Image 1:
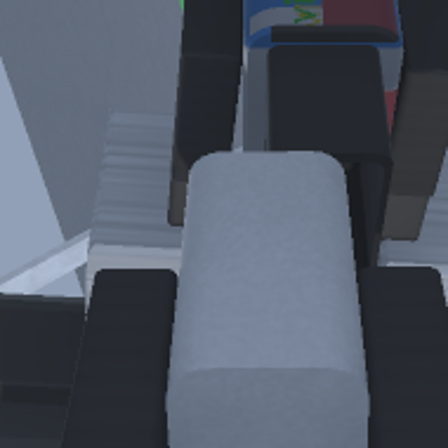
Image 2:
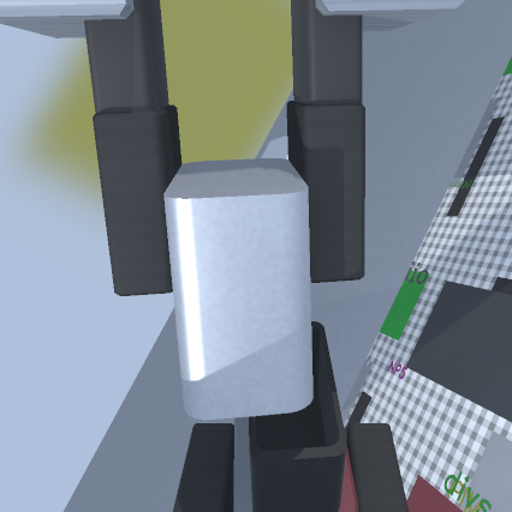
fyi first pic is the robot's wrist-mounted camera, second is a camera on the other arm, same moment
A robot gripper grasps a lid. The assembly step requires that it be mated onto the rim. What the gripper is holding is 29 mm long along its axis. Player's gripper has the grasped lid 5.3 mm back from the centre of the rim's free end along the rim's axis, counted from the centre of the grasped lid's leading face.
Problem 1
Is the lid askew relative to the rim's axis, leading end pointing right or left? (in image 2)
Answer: Right
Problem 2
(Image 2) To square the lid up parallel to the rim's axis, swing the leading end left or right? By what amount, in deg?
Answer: 1.6 degrees left
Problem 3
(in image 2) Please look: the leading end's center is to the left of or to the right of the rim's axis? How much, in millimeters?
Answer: 7 mm left
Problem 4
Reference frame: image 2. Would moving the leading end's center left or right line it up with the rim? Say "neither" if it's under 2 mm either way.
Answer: Right
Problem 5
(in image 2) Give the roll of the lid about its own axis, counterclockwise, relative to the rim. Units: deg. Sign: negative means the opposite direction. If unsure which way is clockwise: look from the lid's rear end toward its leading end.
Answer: 1.4
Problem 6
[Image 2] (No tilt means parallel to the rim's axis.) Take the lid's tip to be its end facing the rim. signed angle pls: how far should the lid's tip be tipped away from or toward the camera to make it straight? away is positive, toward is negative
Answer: +17.8°
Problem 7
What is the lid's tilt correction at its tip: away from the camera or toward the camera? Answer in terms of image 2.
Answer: The tip needs 17.8° away from the camera.
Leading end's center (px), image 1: (268, 259)
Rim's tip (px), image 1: (325, 221)
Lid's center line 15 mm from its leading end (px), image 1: (268, 365)
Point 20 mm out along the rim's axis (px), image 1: (336, 391)
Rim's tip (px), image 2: (291, 381)
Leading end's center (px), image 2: (247, 358)
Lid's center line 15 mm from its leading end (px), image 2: (241, 268)
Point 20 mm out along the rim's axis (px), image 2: (293, 285)
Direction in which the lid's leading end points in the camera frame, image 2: [0.03, 0.97, 0.26]
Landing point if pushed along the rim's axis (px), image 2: (248, 381)
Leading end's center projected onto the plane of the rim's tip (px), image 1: (267, 218)
